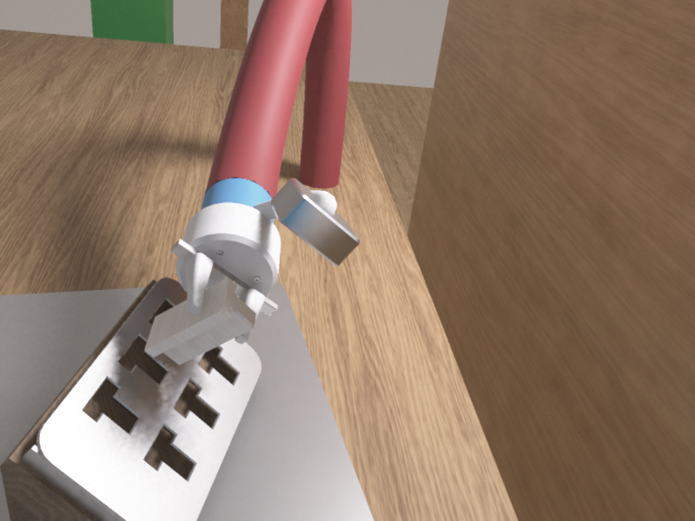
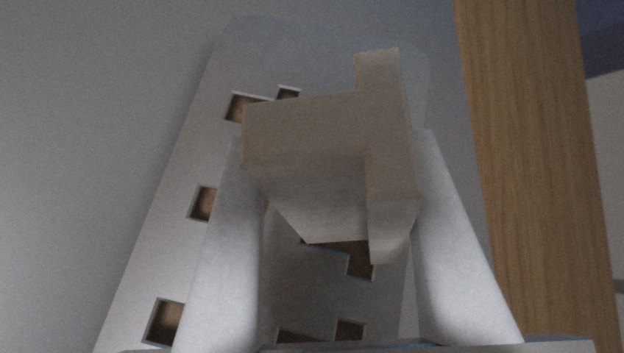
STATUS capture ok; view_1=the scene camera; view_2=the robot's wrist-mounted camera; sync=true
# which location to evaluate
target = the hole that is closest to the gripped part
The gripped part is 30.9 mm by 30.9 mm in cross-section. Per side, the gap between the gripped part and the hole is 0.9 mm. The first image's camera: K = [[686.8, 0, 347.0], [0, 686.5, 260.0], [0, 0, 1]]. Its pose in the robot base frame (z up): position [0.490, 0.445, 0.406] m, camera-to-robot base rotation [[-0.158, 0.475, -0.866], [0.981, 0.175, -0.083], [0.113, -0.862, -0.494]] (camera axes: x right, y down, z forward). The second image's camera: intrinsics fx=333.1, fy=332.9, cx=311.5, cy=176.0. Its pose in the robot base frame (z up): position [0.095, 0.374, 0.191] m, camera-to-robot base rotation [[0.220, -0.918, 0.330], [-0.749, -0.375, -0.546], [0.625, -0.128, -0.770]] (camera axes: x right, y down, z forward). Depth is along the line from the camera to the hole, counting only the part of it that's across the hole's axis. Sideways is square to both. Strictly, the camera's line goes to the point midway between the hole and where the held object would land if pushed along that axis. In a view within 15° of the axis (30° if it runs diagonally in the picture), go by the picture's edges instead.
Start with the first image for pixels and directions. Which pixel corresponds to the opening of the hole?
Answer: (147, 362)

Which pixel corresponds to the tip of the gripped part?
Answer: (164, 346)

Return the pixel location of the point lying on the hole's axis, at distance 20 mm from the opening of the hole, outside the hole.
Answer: (163, 348)

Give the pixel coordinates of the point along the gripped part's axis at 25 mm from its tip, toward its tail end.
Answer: (190, 333)

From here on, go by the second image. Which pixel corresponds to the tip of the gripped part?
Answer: (348, 223)

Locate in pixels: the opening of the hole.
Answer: (340, 233)

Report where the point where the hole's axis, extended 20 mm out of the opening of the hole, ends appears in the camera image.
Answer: (345, 223)

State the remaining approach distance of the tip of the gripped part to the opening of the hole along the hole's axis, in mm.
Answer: 22.1 mm

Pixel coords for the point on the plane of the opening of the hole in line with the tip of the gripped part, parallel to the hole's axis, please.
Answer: (342, 233)

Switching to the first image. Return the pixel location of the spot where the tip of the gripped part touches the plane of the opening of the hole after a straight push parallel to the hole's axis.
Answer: (146, 361)

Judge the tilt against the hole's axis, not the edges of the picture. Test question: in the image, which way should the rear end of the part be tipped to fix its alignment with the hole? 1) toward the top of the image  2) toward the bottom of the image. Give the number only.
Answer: 1

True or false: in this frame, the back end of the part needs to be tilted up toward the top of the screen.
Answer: True

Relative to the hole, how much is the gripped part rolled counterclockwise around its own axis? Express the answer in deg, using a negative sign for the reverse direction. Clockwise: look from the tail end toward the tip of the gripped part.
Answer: 14.8

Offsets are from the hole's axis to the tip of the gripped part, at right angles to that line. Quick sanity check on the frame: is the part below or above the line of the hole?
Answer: Above

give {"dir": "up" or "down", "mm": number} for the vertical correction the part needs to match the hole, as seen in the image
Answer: {"dir": "down", "mm": 1.0}

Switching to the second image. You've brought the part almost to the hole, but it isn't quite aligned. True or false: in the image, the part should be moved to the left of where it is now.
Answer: True

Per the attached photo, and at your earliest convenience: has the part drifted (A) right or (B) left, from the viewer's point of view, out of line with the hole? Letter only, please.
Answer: A
